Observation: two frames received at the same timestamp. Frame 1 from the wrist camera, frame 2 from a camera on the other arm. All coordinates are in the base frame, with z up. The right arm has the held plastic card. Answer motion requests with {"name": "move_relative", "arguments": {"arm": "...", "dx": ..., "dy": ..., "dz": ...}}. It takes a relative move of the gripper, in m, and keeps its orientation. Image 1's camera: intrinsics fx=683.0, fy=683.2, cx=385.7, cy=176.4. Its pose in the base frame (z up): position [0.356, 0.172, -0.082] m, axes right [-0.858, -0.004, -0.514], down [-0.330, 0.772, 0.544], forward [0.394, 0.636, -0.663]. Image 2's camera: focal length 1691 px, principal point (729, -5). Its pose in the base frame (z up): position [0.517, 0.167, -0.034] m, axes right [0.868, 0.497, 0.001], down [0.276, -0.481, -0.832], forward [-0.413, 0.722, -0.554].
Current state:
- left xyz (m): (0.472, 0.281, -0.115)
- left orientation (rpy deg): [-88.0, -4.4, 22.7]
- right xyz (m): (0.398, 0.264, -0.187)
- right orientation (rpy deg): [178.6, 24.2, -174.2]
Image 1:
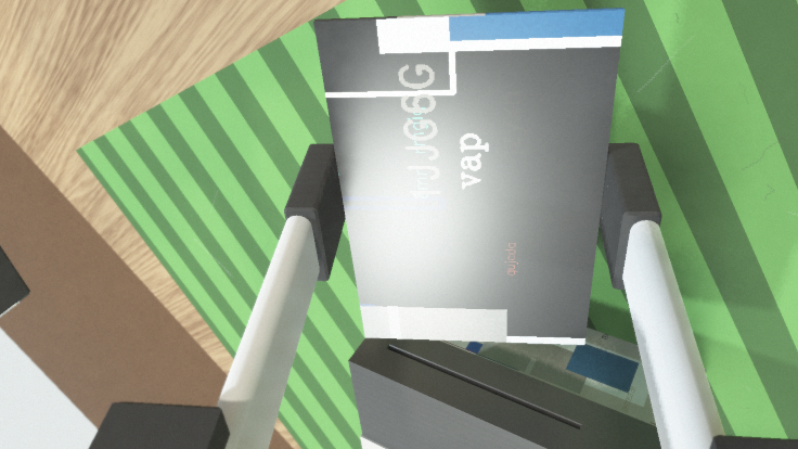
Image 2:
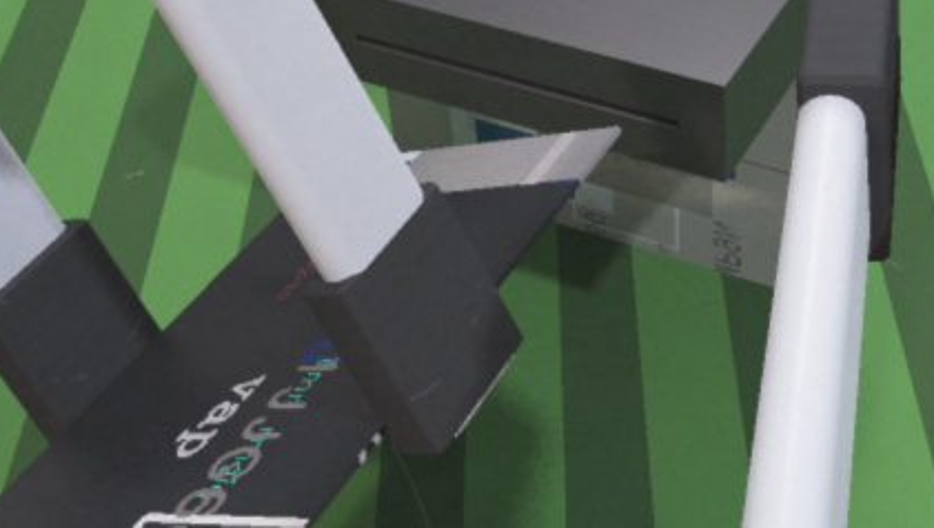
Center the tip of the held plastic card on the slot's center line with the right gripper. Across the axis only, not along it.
{"name": "move_relative", "arguments": {"arm": "right", "dx": -0.002, "dy": 0.000, "dz": 0.001}}
